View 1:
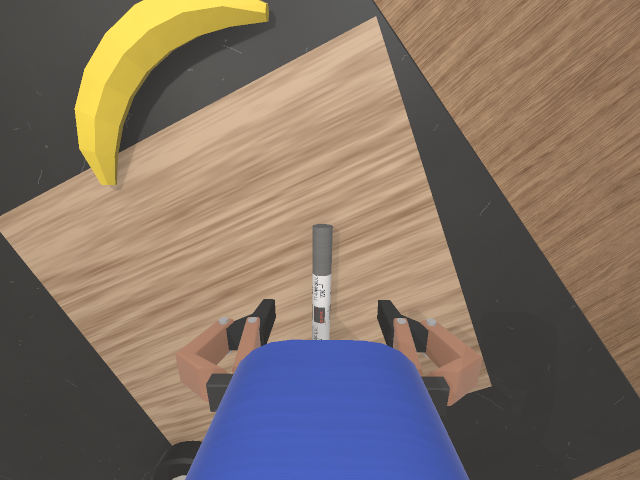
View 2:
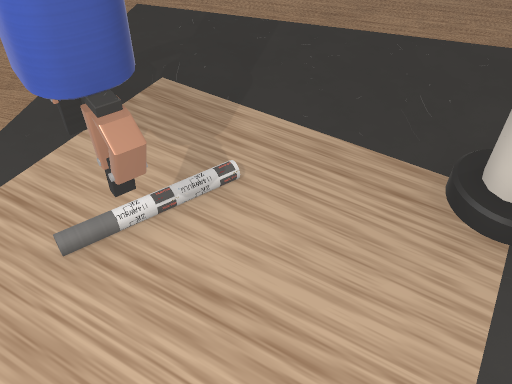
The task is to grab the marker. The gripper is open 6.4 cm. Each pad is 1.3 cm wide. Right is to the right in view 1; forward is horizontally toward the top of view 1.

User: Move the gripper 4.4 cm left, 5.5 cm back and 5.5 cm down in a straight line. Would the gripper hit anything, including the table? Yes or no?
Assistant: Yes
